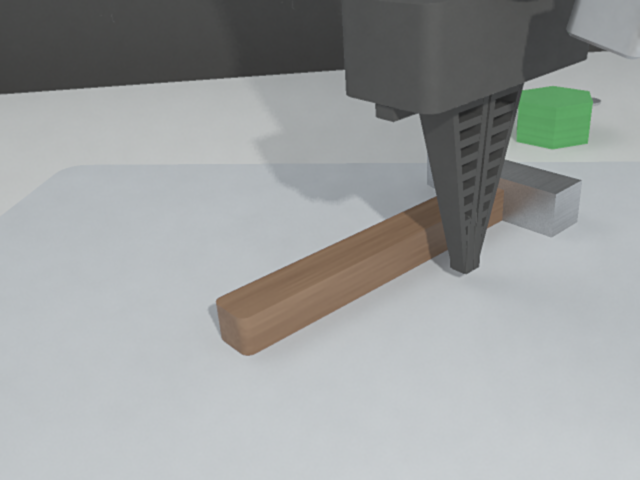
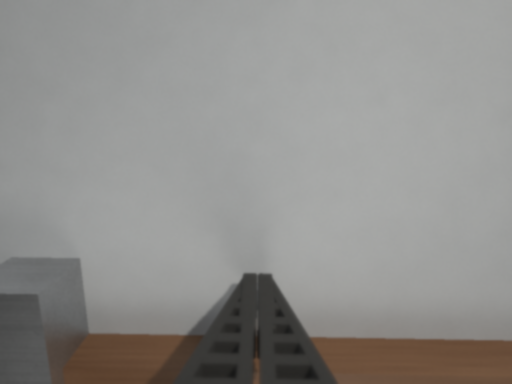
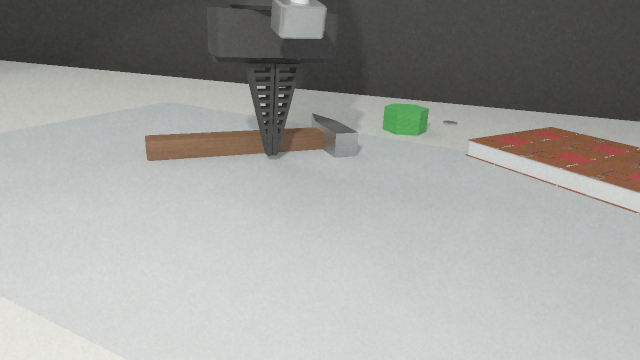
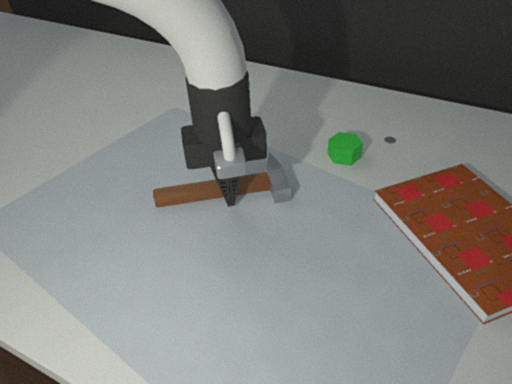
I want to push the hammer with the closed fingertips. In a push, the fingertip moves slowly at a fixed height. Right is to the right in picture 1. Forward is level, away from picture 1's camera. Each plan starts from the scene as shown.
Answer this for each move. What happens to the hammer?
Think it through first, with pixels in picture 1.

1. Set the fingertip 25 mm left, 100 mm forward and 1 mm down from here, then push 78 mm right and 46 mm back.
Center of mass: [493, 195]
Path: [391, 188] to [544, 214]
Looking along the push, its line passes 1 mm left of the center of mass.
That leaves almost no lever to turn it.
Answer: It slides along with almost no turn.

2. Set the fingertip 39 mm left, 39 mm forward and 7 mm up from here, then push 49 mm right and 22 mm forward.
Center of mass: [493, 195]
Path: [374, 223] to [461, 200]
Looking along the push, its line passes 3 mm left of the center of mass.
The fingertip meets that side 74° from head-on, so it slides along it, and the force ends up right of the center of mass.
That turns it counterclockwise.
Answer: It slides, and turns counterclockwise by about 15° (seen from above).

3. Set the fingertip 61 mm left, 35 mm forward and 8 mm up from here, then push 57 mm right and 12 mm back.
Center of mass: [493, 195]
Path: [332, 226] to [447, 230]
Looking along the push, its line passes 49 mm right of the center of mass.
Pushing on the right turns it counterclockwise.
Answer: It slides, and turns counterclockwise by about 25° (seen from above).
